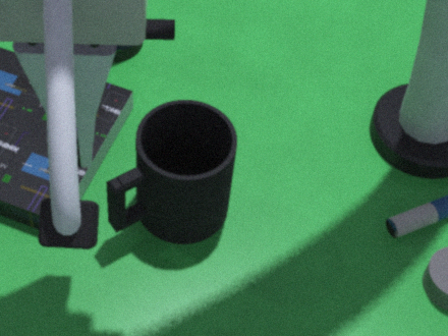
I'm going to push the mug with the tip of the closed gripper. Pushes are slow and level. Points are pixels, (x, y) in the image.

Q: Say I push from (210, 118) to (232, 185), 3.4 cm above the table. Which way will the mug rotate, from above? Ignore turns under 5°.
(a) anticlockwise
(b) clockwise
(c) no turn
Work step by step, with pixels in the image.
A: In the image, it goes mostly down.
The center of mass is at (177, 181).
The push's line passes right of the center of mass.
Pushing down, right of the center of mass, turns it clockwise.
Answer: b
